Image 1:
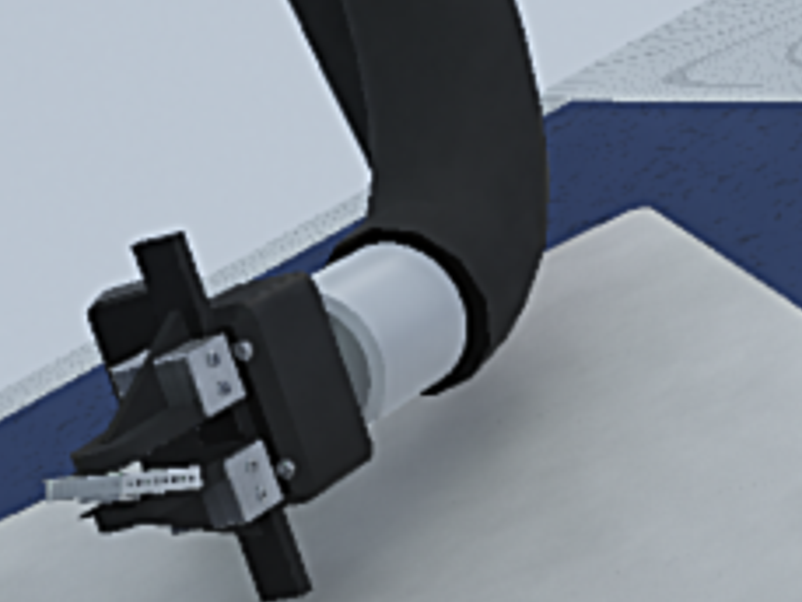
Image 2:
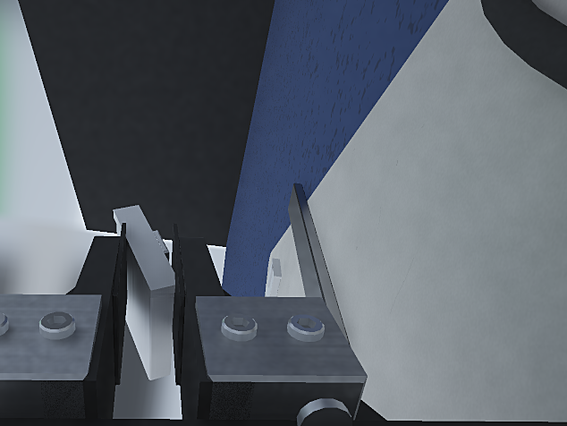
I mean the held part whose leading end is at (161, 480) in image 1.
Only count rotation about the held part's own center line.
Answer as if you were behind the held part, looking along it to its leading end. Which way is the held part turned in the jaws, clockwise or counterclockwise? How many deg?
19 deg counterclockwise
